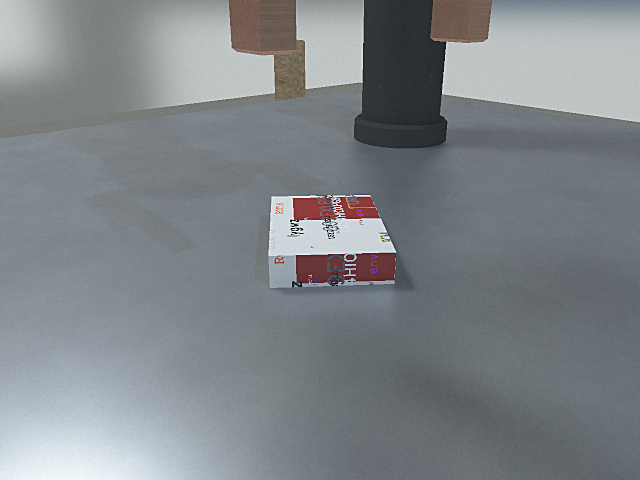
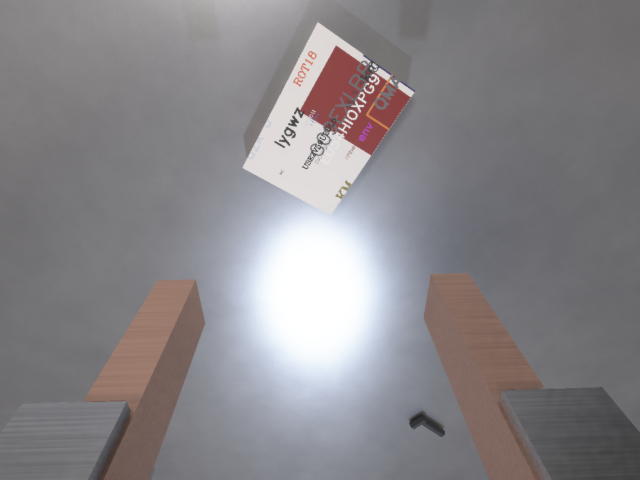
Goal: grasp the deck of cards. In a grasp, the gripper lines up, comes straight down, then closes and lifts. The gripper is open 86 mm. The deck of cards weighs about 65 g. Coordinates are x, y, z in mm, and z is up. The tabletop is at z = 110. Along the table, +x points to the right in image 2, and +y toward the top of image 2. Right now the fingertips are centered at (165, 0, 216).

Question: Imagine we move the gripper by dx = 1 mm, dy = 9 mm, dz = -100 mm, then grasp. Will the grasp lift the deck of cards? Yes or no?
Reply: No

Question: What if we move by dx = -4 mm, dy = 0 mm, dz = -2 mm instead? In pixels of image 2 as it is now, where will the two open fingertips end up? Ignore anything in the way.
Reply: (191, 297) and (413, 291)
